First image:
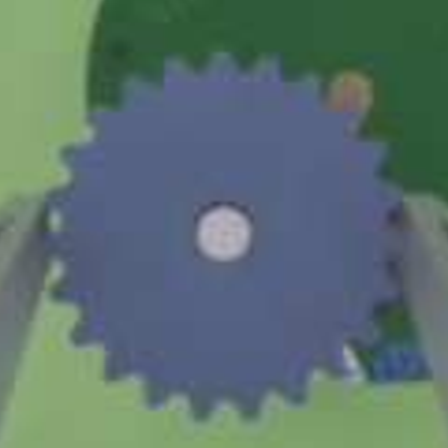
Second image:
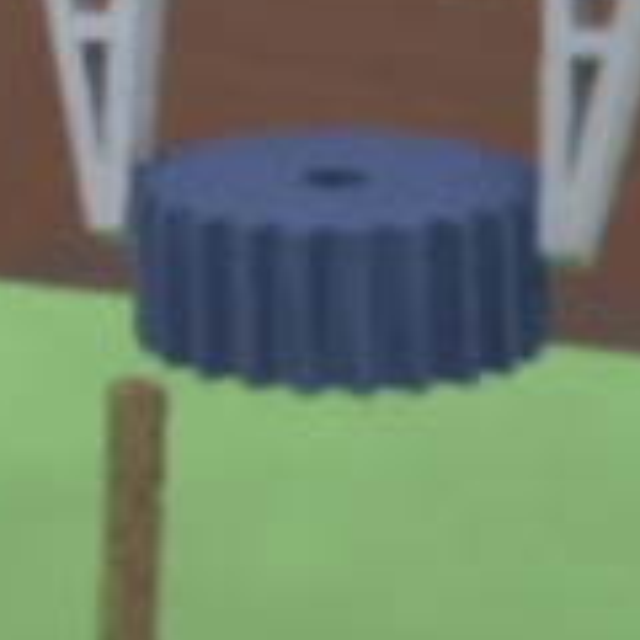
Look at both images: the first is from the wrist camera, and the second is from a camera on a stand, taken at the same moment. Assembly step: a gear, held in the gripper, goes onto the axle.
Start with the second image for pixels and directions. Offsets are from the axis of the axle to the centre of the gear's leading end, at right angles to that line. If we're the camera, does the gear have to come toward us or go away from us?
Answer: toward us
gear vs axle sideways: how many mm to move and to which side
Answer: 24.7 mm, left
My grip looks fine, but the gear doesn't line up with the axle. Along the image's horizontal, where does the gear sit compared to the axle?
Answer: To the right of it.
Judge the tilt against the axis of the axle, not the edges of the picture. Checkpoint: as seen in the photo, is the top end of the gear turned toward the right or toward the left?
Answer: left
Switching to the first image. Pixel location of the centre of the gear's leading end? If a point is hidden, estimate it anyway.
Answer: (223, 233)
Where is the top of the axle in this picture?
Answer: (350, 94)
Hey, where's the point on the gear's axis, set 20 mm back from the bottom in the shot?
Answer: (223, 231)
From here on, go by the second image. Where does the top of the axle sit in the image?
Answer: (137, 384)
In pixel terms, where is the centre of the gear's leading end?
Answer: (339, 334)
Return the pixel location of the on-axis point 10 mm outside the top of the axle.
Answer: (141, 307)
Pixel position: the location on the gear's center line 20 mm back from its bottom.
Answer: (334, 182)
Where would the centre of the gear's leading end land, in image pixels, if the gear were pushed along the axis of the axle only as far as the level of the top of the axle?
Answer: (338, 355)
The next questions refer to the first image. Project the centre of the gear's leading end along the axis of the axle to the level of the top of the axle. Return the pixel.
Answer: (225, 234)
